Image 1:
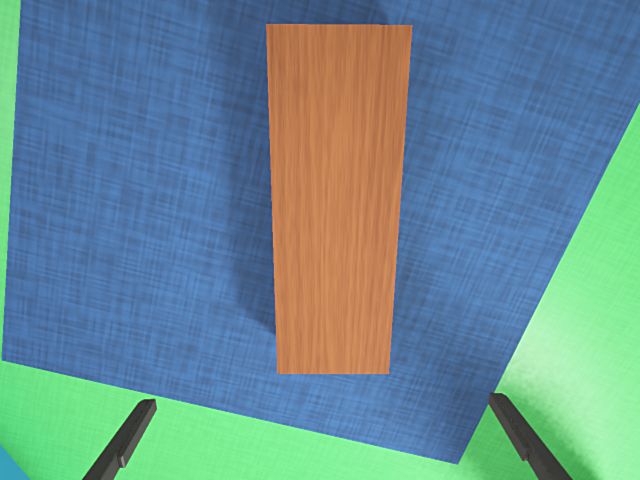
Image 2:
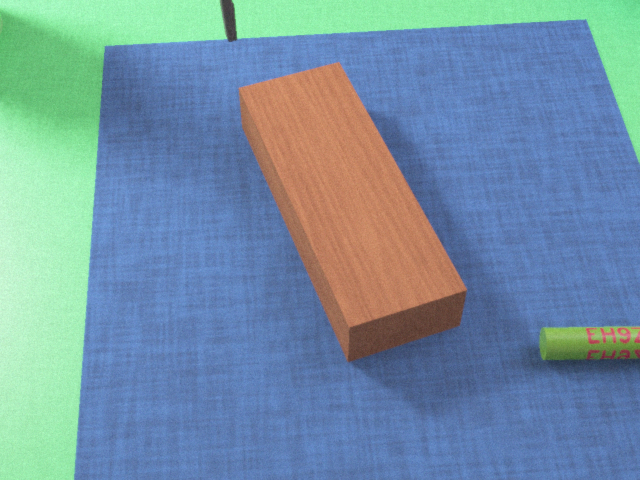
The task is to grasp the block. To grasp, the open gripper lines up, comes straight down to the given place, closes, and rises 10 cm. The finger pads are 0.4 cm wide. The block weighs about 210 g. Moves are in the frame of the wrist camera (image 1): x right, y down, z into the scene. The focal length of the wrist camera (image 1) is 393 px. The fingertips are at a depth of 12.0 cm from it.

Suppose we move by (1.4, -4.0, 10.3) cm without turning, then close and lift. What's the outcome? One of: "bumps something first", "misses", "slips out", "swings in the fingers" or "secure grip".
secure grip
